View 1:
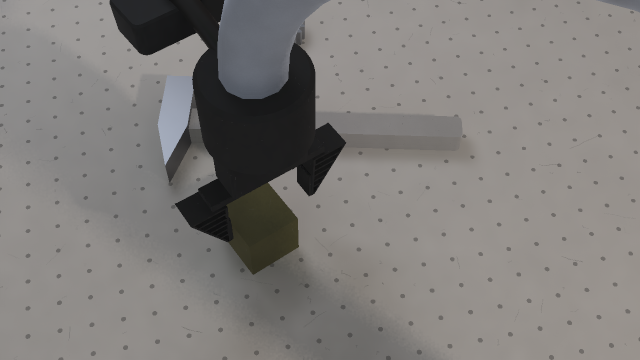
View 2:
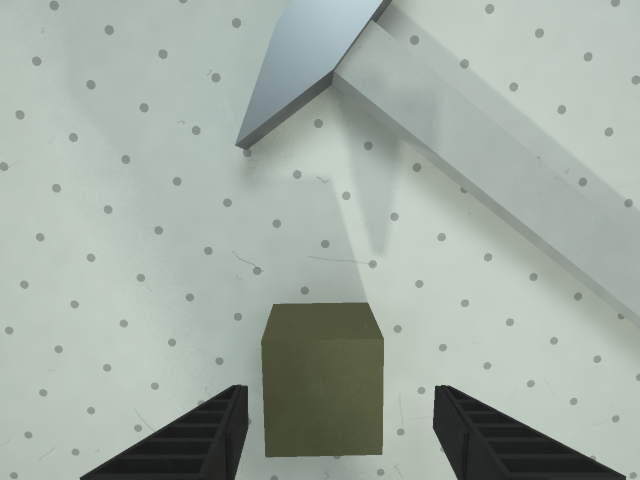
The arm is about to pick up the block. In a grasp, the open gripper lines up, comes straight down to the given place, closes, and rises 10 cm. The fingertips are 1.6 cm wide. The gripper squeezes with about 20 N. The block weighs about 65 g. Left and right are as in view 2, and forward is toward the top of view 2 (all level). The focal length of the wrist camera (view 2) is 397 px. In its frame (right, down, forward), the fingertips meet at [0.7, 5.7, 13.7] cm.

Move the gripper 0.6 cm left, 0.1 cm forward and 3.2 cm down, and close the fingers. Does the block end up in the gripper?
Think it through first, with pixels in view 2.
Open fingertips: [245, 362] and [396, 362]
Their height above the table: 0.9 cm
Way in: clear.
The fingers overlap it by 3.2 cm from their tips.
Width at the pads: 4.1 cm
Once gripped, the pads press on it head-on.
Weight: about 65 g
Center of mass: [322, 371], 0.2 cm horizontally from the middle of where it's gripped
The pads can hold that.
Answer: Yes
